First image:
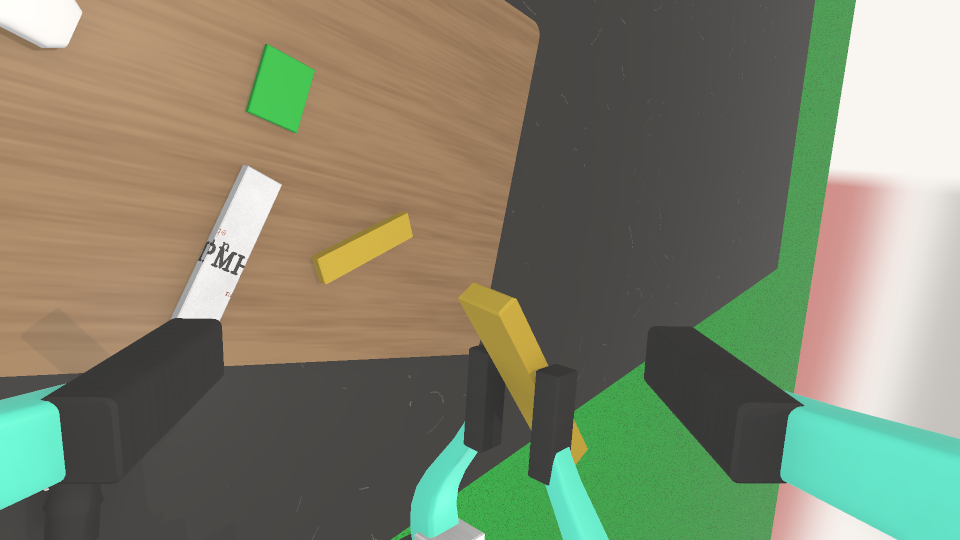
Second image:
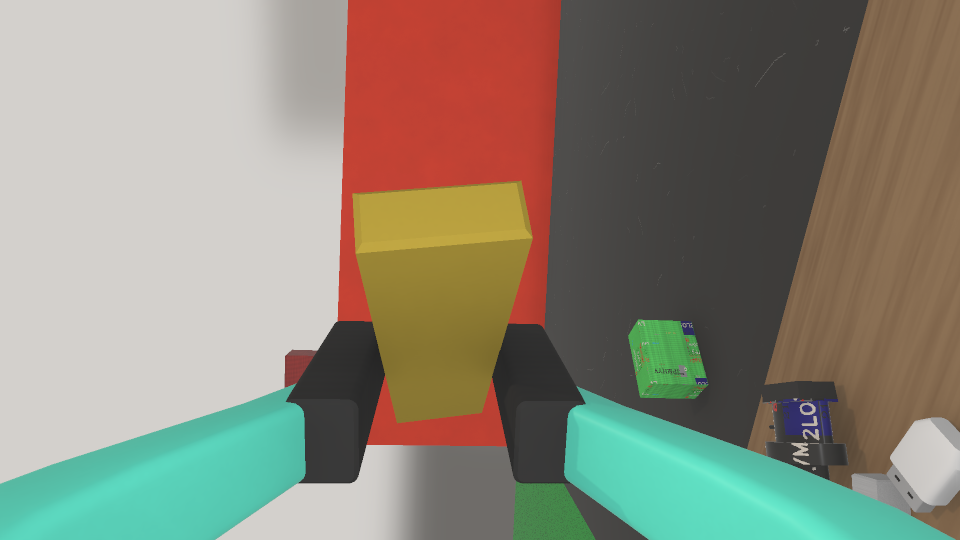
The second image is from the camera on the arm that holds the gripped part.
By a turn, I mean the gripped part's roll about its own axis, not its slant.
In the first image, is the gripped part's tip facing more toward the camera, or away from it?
Toward
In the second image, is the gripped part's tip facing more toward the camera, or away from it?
Away
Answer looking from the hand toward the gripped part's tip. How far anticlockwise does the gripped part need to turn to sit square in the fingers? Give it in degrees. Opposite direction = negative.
-7
